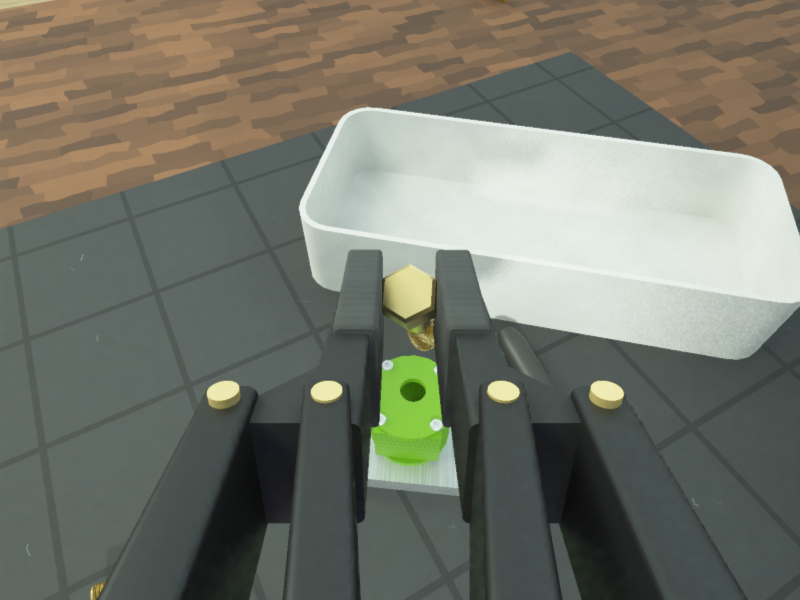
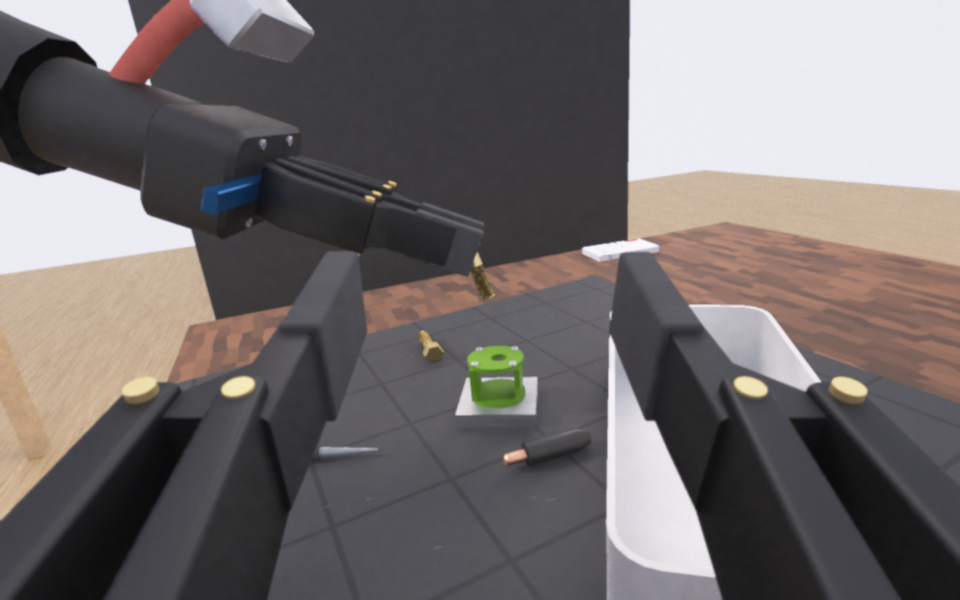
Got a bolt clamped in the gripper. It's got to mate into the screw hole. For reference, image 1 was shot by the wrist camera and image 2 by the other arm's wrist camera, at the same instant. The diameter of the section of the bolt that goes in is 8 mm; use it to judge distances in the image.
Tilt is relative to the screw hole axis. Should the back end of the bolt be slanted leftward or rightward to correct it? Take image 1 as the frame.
It should be slanted rightward.

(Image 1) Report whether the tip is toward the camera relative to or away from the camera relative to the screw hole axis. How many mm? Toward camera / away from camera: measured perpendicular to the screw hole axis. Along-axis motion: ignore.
Toward, 3.0 mm

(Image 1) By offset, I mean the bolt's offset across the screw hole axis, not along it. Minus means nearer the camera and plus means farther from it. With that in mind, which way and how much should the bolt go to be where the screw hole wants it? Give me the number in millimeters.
+3.0 mm

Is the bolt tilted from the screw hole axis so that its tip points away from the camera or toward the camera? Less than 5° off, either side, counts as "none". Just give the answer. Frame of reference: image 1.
Away

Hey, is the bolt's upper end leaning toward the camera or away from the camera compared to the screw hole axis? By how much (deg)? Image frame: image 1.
Toward, 18°
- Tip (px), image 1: (424, 338)
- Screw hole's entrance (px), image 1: (413, 389)
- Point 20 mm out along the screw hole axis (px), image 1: (414, 359)
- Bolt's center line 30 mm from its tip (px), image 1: (411, 303)
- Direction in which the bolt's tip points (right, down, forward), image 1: [0.15, 0.34, 0.93]
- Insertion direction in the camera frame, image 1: [0.00, 0.61, 0.79]
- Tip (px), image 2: (488, 297)
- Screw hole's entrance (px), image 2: (498, 357)
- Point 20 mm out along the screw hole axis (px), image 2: (496, 325)
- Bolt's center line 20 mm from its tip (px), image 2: (474, 263)
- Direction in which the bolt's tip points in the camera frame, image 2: [0.37, 0.91, 0.16]
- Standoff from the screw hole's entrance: 37.3 mm
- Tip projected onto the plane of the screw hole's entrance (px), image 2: (493, 360)
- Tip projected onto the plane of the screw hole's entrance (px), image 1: (420, 398)
